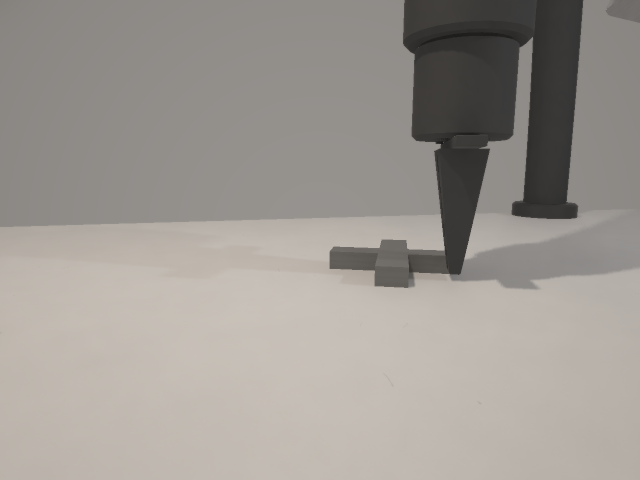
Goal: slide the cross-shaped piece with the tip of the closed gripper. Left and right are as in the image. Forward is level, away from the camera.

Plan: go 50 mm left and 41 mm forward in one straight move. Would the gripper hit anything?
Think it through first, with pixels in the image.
Path of the gripper's tip: [453, 272] to [368, 259]
Height above the table: 4 mm to 4 mm
After 6 mm, a finger hits the cross-shaped piece at [437, 255].
Answer: Yes
